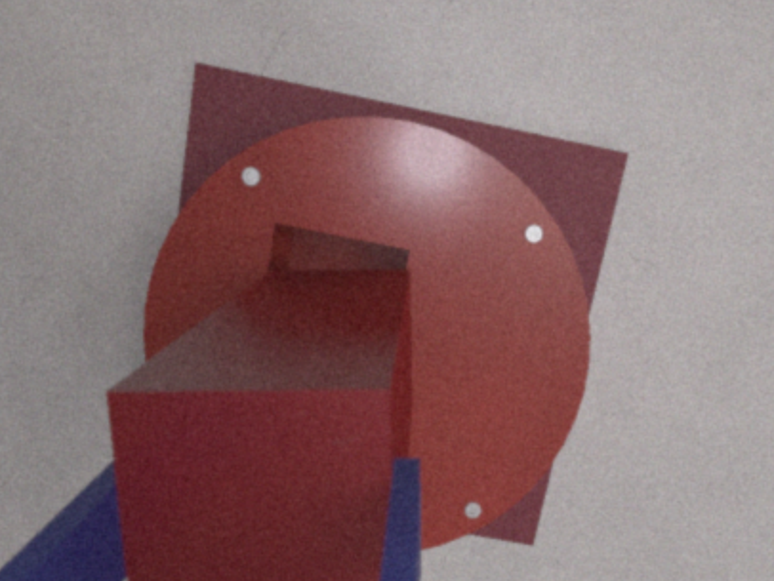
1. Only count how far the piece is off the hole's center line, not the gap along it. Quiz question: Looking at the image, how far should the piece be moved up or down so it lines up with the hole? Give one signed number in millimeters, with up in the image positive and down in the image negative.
+6.8 mm
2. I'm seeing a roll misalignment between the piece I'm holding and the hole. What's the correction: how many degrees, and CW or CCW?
11.5° CW
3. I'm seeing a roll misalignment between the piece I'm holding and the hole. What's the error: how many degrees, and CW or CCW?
11.5° CCW
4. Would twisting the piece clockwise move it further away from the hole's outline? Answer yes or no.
No
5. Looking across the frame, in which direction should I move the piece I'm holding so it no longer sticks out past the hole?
To the left.
